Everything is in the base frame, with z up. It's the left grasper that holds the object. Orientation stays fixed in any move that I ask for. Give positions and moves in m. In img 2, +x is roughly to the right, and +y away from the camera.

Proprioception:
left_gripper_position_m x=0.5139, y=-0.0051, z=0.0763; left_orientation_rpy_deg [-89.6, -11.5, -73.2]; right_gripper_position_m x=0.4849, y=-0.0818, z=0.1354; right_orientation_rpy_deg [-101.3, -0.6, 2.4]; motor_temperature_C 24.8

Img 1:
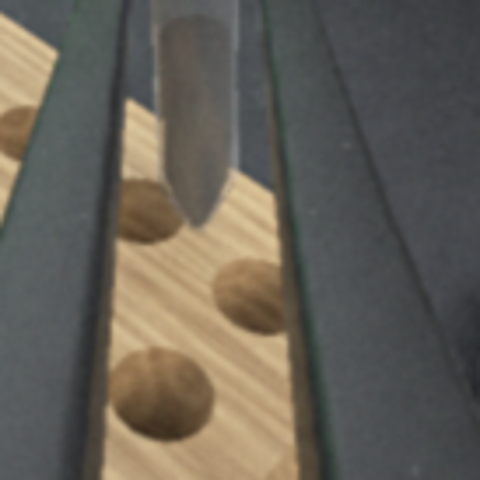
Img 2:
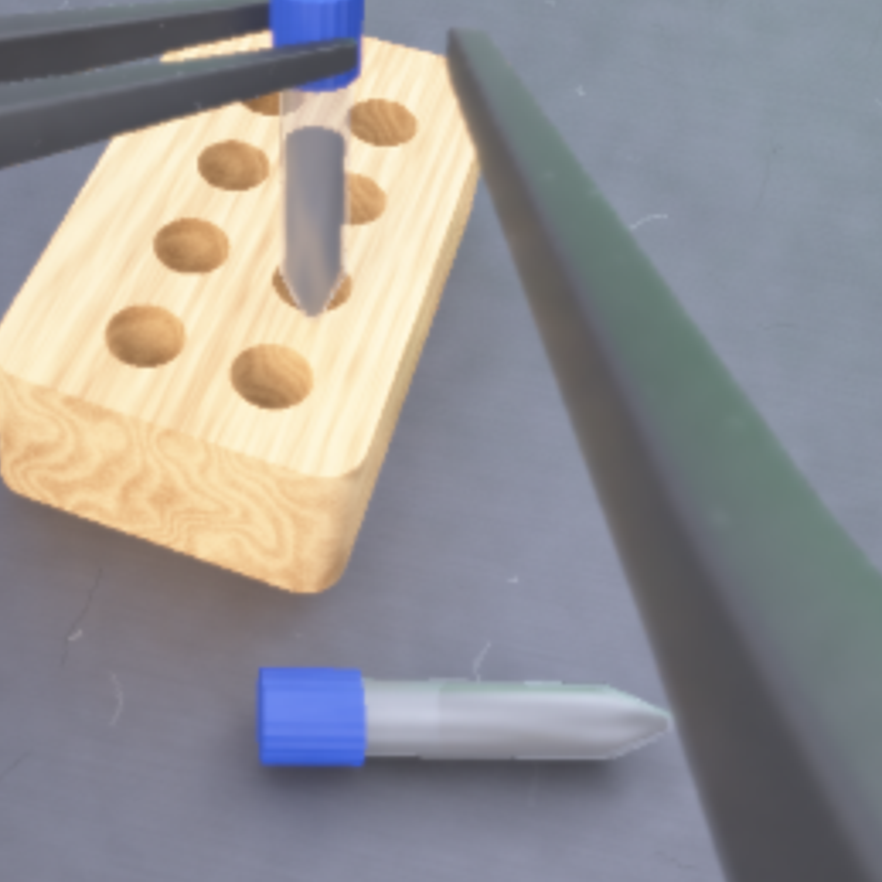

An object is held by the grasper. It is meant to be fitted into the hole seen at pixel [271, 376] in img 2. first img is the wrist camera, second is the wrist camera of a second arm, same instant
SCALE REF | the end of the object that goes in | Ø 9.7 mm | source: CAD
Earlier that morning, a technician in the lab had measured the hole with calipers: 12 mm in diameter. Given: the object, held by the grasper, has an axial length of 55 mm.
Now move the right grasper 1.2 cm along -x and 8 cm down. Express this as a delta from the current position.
x=-0.0120, y=0.0000, z=-0.0800
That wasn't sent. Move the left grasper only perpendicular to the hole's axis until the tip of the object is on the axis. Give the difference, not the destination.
x=-0.0063, y=-0.0101, z=0.0000
